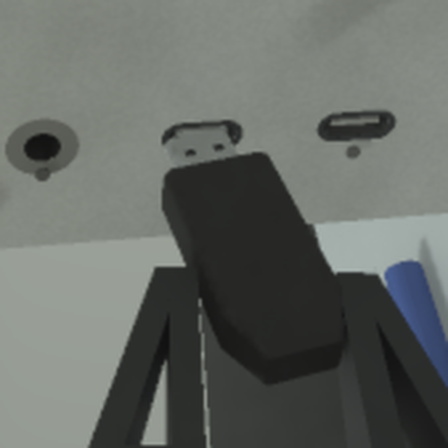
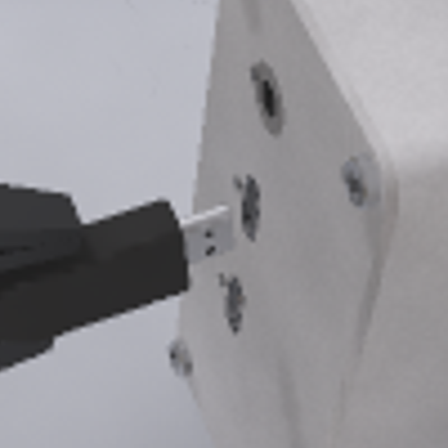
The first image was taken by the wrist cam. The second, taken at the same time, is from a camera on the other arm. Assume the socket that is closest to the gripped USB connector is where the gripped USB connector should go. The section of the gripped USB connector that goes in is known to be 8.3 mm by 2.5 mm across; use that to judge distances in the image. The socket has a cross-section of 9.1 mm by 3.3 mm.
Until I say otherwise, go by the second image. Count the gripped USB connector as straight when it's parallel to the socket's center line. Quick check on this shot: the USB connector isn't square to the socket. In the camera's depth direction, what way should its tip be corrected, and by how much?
Away from the camera, 7°
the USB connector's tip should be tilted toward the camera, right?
no
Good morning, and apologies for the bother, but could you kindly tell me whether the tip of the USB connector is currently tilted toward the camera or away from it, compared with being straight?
Toward
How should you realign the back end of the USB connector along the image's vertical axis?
Tilt it up
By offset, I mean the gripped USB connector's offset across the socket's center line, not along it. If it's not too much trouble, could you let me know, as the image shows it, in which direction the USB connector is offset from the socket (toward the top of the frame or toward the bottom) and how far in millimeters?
Toward the bottom of the frame, 2 mm
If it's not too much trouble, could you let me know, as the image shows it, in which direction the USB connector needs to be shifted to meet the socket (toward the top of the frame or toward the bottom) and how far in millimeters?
Toward the top of the frame, 2 mm
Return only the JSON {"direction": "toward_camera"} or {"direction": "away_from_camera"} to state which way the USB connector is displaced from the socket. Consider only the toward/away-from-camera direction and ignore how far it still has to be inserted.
{"direction": "toward_camera"}
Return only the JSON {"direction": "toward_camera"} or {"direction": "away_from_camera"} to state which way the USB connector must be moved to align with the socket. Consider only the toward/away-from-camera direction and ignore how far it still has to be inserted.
{"direction": "away_from_camera"}
